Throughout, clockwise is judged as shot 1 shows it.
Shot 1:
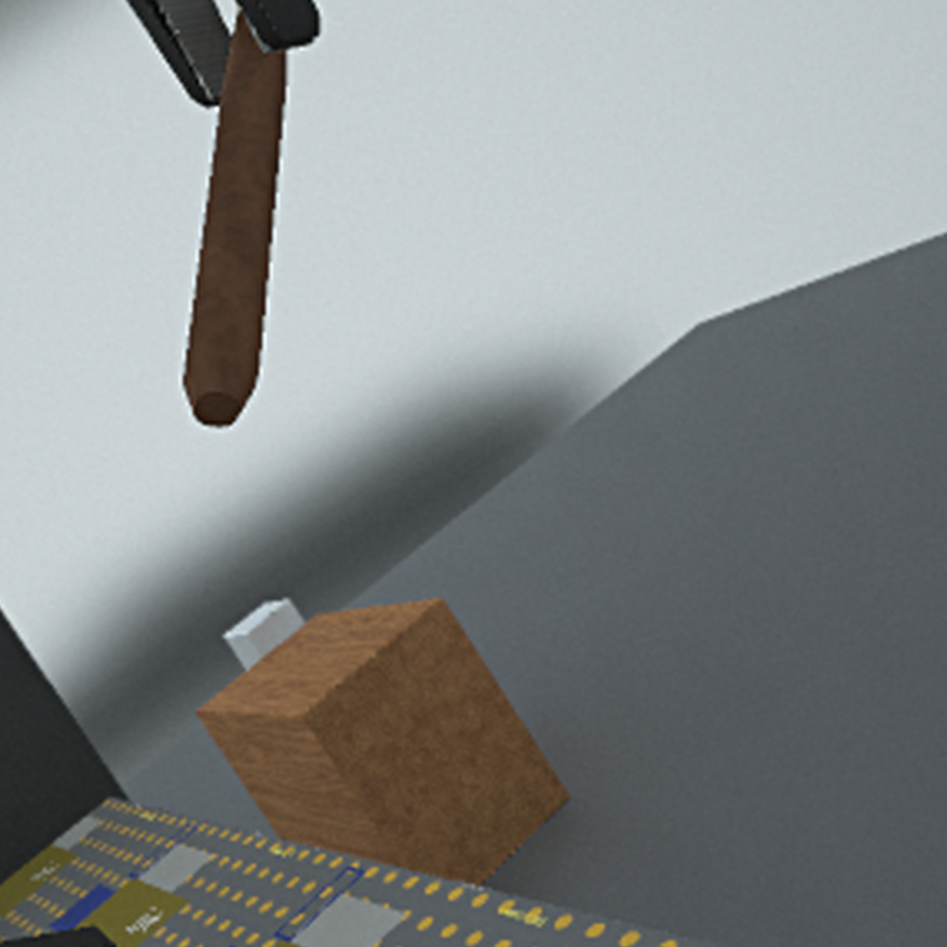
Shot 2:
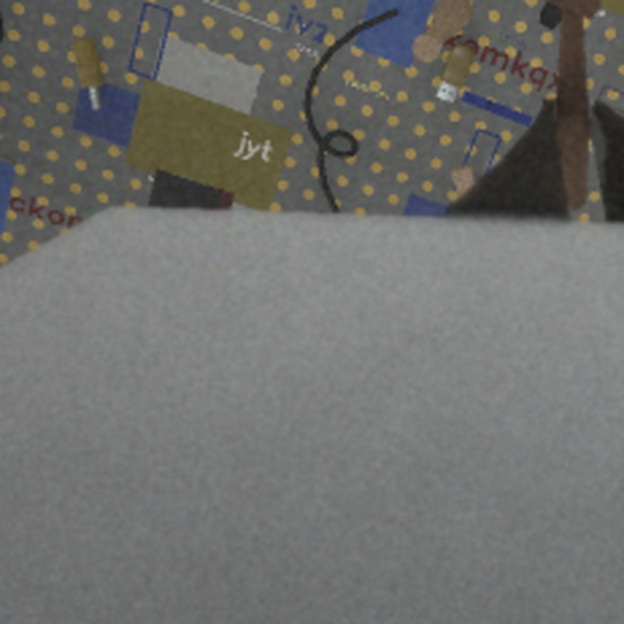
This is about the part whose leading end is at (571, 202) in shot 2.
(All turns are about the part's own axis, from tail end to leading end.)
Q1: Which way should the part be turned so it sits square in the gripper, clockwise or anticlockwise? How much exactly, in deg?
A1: Clockwise, 29°
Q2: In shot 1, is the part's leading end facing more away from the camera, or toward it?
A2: Toward
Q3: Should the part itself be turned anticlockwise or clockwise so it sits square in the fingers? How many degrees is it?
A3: Clockwise, 29°
